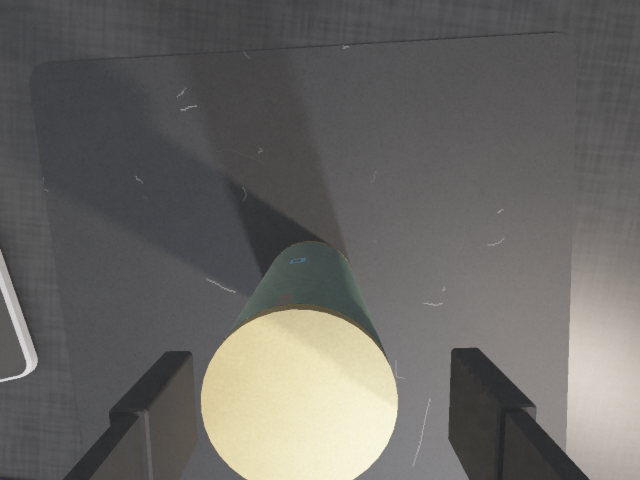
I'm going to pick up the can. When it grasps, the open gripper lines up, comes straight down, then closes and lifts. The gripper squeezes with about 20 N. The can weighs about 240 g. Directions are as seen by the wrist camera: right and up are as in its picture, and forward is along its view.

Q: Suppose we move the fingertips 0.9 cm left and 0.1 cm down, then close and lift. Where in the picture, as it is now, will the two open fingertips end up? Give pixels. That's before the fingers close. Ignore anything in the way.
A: [163, 402] and [415, 399]

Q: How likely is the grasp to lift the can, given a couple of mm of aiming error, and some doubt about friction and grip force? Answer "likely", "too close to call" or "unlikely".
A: too close to call

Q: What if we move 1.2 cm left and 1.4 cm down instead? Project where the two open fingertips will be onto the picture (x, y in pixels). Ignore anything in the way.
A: [149, 449] and [403, 446]

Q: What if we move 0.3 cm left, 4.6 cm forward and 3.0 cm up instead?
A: [227, 272] and [402, 270]

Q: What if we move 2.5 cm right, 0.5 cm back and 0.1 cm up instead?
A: [288, 401] and [554, 398]

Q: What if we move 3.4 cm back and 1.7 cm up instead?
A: [135, 381] and [511, 377]
